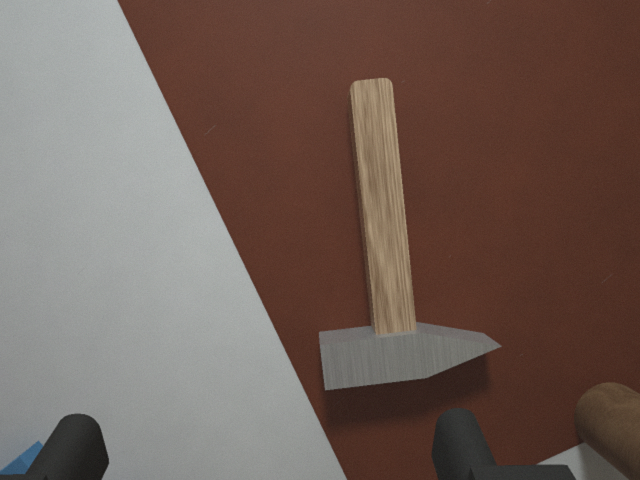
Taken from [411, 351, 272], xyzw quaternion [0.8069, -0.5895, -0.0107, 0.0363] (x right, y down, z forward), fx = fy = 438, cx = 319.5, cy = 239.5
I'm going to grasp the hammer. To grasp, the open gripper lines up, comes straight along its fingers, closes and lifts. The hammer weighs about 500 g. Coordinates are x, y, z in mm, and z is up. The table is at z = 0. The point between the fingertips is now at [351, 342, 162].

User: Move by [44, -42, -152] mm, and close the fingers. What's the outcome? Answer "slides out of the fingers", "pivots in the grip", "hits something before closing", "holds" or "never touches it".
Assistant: pivots in the grip

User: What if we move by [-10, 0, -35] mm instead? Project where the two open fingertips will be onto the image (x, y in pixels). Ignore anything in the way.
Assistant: [146, 413] and [393, 409]
